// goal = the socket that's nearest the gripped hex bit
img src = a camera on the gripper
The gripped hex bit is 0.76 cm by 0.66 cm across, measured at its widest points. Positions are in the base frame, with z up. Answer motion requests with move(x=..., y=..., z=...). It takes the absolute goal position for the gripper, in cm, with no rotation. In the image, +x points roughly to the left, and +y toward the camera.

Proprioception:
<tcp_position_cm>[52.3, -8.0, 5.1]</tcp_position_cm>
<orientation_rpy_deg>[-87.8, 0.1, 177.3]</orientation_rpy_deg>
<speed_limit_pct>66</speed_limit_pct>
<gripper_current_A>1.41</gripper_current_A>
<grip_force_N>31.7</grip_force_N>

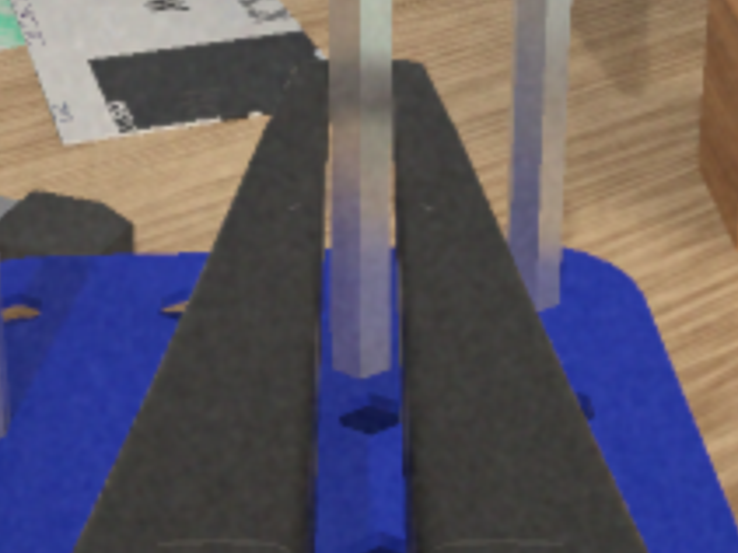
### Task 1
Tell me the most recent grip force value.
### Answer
31.7 N

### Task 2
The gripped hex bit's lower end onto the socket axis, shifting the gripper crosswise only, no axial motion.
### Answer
move(x=52.2, y=-8.0, z=5.1)
